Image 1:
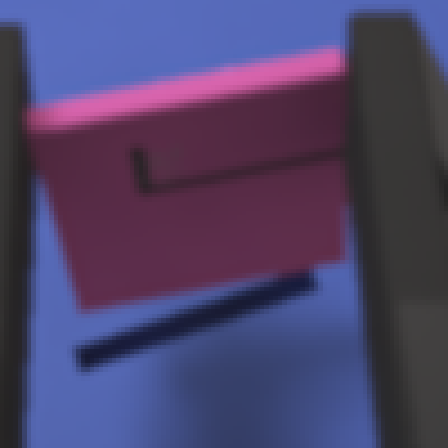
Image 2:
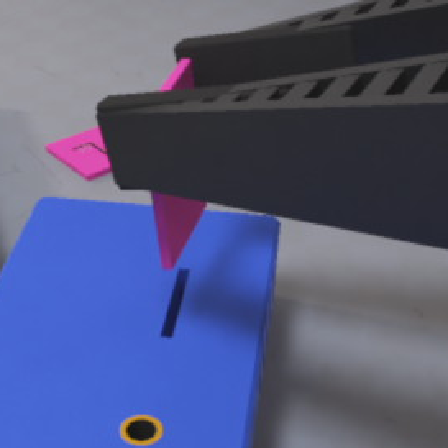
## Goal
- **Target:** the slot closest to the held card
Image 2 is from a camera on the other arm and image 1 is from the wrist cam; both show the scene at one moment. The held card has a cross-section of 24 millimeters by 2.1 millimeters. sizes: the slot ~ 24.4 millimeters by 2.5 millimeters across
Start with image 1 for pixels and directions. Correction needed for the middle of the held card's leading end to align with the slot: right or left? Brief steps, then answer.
Lower end at [211, 277], slot at [196, 318]
Gap along the axis ≈ 15.8 mm
Pushed straight in, it lands at [216, 331]
Its miss has a component of 18.0 px right
Scale that way ≈ 10.43 px/mm
Offset = 18.0 / 10.43 = 1.7 mm
So: left
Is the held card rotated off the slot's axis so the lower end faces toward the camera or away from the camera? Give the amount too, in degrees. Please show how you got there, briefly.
Lower end at [211, 277]
30 mm back along its center line: [186, 103]
If it were straight, that would be at [201, 146]
The difference has a component of 45.2 px away from the camera
At about 12.59 px/mm, that's 45.2 / 12.59 = 3.6 mm
Its tail end leans asin(3.6 / 30) = 7° that way, so its lower end points toward the camera
So: toward, 7°
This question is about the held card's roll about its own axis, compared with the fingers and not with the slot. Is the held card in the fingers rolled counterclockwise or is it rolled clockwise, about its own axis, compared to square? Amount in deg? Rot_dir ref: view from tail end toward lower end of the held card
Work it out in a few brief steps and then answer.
Across its lower end, its midline runs from [78, 304] to [345, 251]
Square in the fingers, that would run from [76, 284] to [349, 271]
So it's rolled about 9° counterclockwise
So: counterclockwise, 9°
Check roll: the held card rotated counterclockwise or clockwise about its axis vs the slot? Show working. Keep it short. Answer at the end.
Across its lower end, its midline runs from [78, 304] to [345, 251]
Matched to the slot, that would run from [82, 322] to [339, 234]
So it's rolled about 8° clockwise
So: clockwise
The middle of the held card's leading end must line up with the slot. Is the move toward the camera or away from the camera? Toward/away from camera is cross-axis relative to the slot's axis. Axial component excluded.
away
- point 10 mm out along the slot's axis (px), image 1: [193, 285]
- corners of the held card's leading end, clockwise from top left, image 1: [76, 292], [342, 241], [348, 262], [79, 315]
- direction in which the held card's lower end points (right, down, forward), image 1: [0.12, 0.64, 0.76]
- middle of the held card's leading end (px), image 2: [185, 236]
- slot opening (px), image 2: [175, 301]
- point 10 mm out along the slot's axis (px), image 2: [175, 263]
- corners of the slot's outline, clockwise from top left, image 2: [178, 268], [190, 269], [172, 338], [159, 336]
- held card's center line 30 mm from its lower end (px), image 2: [167, 96]
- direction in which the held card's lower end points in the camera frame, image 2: [0.13, 0.74, 0.66]
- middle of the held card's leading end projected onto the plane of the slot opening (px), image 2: [184, 298]
